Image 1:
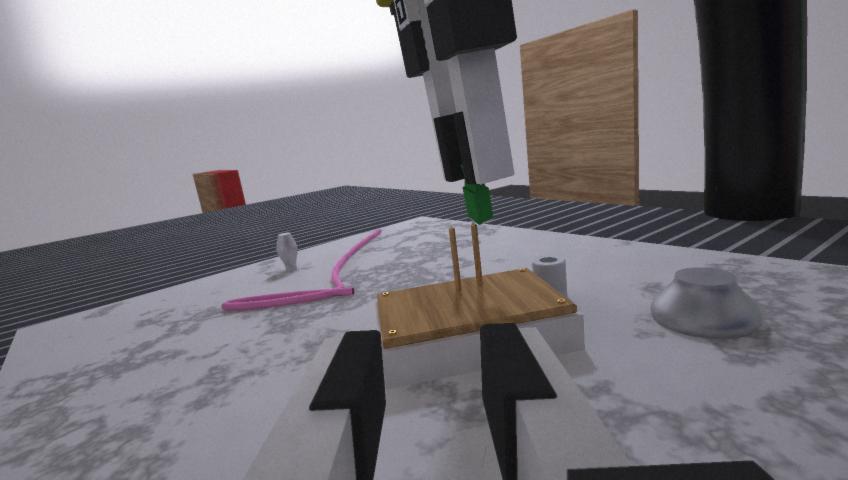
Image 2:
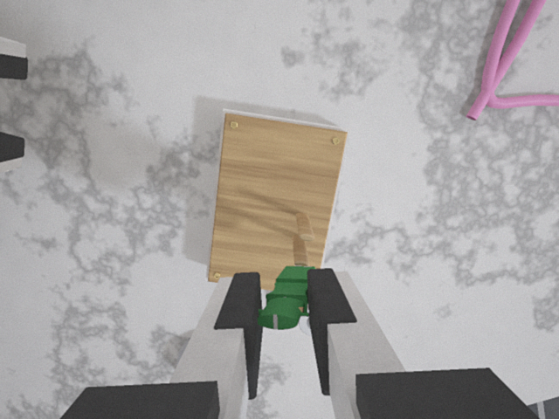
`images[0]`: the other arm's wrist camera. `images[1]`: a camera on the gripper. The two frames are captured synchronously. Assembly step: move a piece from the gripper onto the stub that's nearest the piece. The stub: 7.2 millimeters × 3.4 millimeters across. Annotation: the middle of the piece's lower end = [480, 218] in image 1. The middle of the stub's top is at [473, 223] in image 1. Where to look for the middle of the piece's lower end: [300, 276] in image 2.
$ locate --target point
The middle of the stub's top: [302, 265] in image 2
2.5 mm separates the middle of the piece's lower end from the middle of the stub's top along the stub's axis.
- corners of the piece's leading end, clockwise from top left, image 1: [467, 217], [482, 211], [494, 219], [479, 225]
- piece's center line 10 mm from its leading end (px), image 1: [478, 202]
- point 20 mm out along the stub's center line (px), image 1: [470, 189]
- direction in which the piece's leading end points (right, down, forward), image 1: [0.22, 0.86, 0.47]
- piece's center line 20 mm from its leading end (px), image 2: [292, 291]
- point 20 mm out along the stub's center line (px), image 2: [305, 286]
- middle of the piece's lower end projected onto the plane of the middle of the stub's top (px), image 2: [300, 274]
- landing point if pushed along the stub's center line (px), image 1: [481, 222]
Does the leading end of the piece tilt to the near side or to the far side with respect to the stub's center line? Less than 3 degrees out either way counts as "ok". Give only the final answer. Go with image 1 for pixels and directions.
far side
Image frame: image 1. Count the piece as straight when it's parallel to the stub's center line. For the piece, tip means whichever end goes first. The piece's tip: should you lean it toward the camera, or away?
toward
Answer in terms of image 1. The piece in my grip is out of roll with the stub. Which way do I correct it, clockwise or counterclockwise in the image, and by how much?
Clockwise, by 12°.
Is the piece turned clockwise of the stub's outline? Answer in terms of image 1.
No.
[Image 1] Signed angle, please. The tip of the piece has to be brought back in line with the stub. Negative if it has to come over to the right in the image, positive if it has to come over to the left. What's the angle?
4°
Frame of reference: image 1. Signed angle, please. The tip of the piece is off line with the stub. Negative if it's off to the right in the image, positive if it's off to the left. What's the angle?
-4°
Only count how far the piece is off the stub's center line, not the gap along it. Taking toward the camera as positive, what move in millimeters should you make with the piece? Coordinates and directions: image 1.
1.1 mm
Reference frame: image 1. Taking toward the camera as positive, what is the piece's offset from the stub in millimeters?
-1.1 mm
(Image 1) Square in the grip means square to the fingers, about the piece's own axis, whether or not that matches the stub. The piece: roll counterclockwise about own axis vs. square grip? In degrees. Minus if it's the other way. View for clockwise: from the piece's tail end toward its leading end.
-1
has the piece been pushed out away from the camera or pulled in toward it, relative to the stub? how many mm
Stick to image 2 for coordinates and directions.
pushed out away from the camera, 4.4 mm
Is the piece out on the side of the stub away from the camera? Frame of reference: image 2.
Yes
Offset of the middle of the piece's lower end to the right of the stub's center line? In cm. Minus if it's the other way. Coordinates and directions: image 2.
-0.13
